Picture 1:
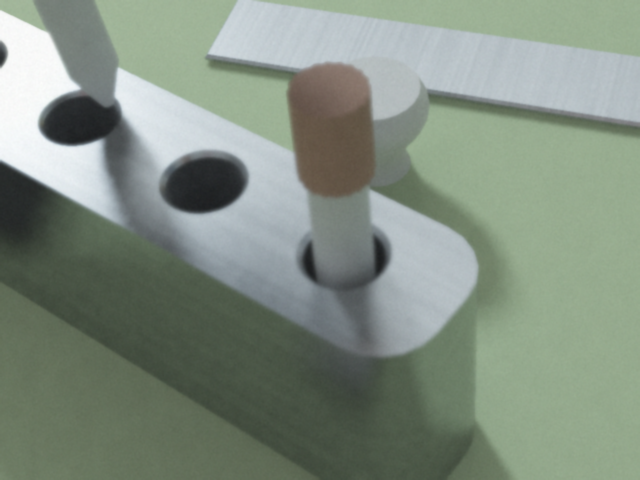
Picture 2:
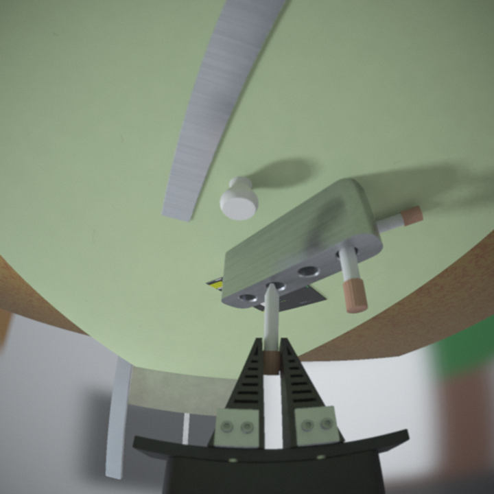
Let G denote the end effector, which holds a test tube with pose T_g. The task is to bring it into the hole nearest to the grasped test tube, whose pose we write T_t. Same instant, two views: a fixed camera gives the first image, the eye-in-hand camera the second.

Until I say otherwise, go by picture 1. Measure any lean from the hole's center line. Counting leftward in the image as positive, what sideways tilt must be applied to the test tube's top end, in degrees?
-7°
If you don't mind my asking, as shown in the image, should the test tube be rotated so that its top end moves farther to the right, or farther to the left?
Its top end should move 7° farther to the right.
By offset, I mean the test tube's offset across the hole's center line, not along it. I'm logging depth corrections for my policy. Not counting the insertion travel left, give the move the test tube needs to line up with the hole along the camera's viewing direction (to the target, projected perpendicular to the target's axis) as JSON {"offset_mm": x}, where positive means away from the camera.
{"offset_mm": -1}
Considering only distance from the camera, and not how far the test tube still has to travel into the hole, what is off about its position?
It is too far from the camera
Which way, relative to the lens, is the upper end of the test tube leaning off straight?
Away from the lens
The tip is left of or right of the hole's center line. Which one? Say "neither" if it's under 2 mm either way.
Right
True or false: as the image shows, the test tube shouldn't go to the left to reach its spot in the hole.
False
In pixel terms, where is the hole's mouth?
[79, 117]
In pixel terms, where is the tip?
[108, 102]
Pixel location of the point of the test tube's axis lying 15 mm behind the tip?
[75, 27]
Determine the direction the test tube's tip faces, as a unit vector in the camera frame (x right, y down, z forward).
[0.20, 0.66, 0.73]
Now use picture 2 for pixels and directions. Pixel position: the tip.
[272, 283]
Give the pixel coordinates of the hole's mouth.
[275, 286]
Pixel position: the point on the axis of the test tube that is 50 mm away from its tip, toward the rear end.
[270, 369]
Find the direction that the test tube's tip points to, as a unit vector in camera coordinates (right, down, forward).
[0.04, -0.89, 0.45]
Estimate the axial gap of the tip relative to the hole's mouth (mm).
0 mm
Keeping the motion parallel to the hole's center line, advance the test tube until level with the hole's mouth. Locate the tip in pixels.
[272, 283]
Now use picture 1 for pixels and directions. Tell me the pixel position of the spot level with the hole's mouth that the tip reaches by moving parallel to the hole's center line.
[108, 103]
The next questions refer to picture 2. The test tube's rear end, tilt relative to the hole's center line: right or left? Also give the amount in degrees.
Left, 1°
